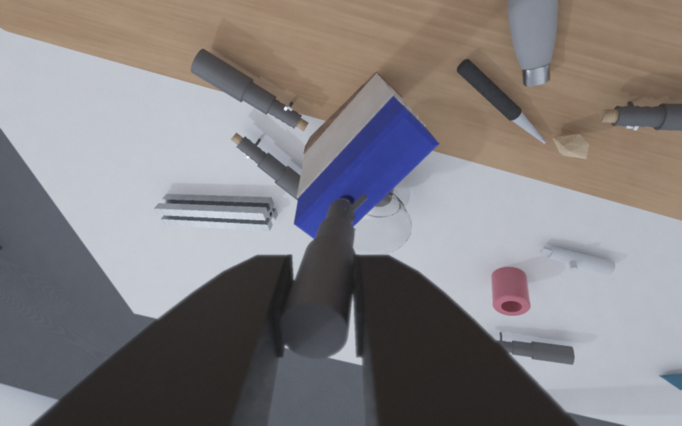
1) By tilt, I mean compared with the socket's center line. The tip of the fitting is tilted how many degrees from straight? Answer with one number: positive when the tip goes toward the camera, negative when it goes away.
-4°
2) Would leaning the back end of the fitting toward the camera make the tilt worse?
Yes
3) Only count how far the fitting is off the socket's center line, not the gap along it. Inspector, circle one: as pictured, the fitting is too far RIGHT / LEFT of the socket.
Left
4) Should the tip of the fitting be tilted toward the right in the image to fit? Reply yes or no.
no
